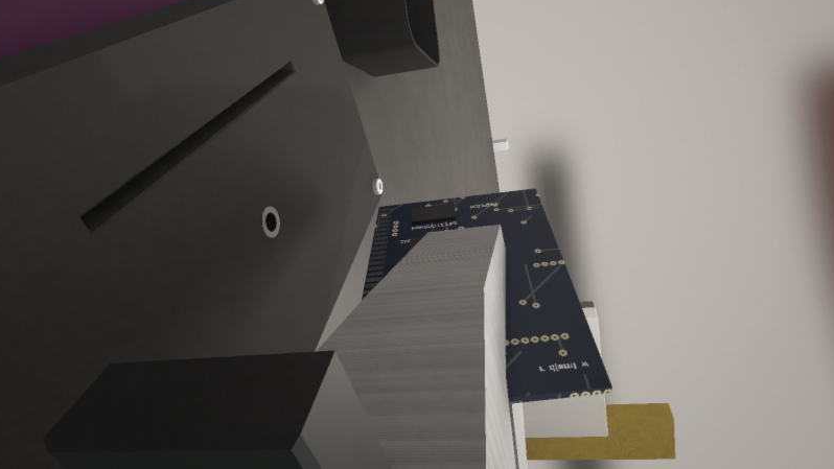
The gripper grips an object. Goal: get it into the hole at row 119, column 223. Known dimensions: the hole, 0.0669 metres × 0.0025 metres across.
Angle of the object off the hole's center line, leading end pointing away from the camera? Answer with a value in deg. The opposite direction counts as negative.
-9.1
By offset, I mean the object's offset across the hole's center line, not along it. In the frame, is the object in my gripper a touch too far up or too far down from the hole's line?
down
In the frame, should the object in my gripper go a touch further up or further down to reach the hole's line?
up
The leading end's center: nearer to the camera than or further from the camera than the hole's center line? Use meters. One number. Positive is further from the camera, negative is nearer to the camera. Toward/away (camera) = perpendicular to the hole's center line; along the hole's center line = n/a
0.023
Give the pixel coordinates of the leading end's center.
[365, 286]
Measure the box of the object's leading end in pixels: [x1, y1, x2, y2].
[340, 209, 379, 415]
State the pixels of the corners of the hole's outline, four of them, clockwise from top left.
[84, 215], [290, 61], [294, 71], [95, 231]
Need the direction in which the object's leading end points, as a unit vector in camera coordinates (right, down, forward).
[-0.99, 0.12, 0.02]
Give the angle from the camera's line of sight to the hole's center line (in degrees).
55.2 deg
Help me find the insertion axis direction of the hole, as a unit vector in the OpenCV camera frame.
[-0.98, 0.11, 0.18]
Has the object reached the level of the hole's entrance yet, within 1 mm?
No
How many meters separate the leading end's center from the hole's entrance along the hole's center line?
0.015 m
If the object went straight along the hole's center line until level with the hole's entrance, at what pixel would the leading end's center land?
[305, 290]
